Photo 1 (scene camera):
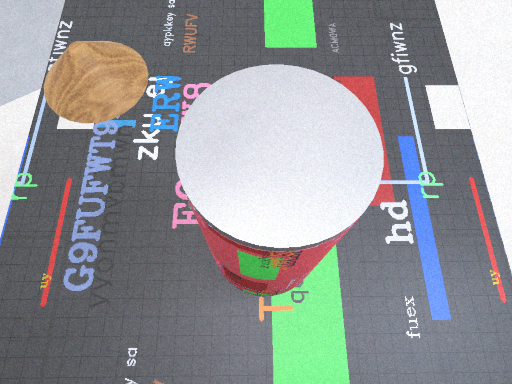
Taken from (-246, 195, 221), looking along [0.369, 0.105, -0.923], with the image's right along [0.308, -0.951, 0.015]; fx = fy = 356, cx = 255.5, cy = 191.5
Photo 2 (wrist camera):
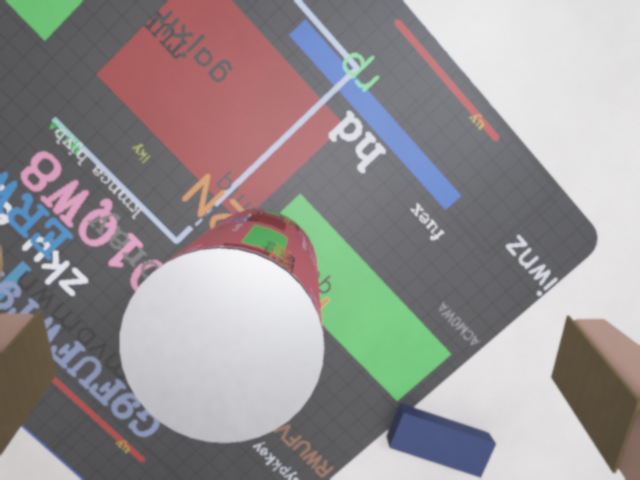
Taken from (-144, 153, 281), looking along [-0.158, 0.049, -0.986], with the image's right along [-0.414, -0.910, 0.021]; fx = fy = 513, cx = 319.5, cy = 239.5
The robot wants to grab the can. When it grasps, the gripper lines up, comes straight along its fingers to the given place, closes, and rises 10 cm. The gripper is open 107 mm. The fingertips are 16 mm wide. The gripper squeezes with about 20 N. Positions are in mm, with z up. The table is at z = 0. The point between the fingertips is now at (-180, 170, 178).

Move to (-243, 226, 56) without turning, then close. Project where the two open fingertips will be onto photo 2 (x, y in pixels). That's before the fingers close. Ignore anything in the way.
(140, 413) and (368, 414)

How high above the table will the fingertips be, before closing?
56 mm

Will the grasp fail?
Yes

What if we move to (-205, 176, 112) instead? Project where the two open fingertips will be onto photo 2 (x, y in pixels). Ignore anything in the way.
(167, 342) and (475, 344)

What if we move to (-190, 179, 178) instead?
(33, 399) and (532, 401)

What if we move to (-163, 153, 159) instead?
(117, 224) and (560, 230)

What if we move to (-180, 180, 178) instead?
(6, 363) and (512, 366)
